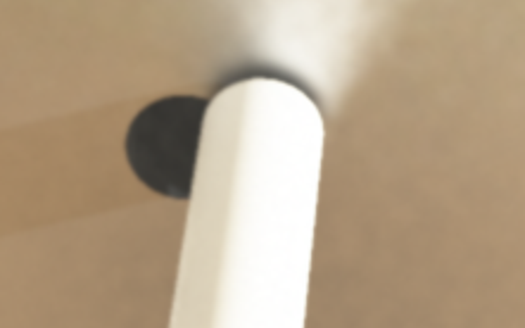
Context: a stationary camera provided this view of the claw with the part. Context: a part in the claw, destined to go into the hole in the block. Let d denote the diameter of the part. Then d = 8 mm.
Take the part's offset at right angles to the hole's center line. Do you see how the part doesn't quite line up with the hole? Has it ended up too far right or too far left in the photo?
It's ended up too far right.

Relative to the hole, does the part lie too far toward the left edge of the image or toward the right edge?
It lies too far toward the right edge.

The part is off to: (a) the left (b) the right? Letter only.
b

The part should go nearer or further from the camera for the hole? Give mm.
Further, 3 mm.

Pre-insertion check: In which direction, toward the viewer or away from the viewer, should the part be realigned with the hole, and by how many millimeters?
Away from the viewer, 3 mm

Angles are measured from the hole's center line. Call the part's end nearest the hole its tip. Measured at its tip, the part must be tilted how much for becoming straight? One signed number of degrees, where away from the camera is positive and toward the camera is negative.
+2°

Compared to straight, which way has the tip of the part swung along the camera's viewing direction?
Toward the camera
